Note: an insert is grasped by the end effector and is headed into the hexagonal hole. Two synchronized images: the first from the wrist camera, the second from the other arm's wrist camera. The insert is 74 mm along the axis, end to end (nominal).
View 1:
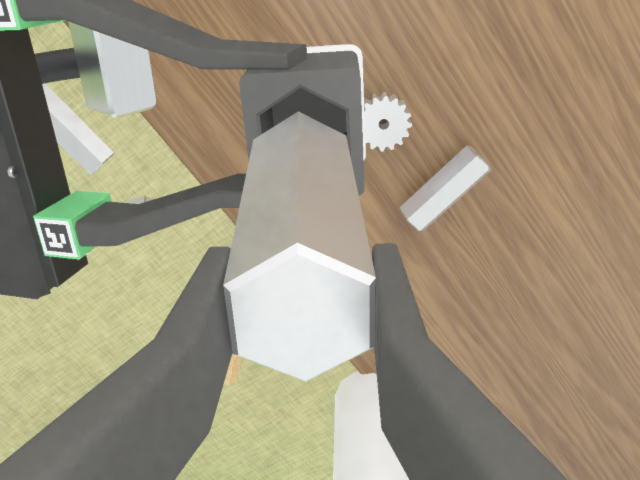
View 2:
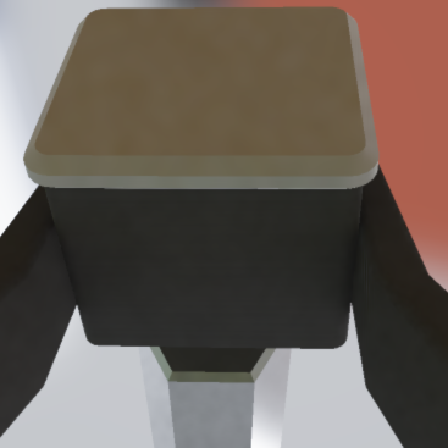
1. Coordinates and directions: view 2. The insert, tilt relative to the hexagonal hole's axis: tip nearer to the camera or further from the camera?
nearer
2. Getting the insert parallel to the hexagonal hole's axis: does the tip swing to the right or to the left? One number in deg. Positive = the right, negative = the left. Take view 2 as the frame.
-2
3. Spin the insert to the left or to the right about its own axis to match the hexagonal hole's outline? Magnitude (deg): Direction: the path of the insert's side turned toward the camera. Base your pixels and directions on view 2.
2° left
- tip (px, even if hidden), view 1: (301, 160)
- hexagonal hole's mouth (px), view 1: (304, 137)
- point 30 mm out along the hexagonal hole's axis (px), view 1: (297, 172)
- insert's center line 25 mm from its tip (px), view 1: (301, 198)
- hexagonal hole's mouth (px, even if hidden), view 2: (221, 257)
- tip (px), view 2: (214, 313)
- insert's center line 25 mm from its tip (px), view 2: (215, 383)
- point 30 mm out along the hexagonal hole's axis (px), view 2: (229, 361)
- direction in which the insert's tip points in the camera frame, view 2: [0.02, -0.73, -0.68]
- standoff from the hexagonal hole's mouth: 15.1 mm
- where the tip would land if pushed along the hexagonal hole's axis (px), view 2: (209, 257)
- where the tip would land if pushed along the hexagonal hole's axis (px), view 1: (304, 144)
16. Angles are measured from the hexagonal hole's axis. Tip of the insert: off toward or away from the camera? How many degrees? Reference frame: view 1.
Toward, 2°
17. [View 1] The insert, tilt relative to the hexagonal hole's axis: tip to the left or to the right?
left
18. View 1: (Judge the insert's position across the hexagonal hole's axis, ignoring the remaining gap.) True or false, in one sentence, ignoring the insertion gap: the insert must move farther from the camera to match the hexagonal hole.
False, it must not move farther from the camera.
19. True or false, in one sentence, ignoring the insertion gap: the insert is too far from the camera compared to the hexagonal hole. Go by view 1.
True, it is too far from the camera.
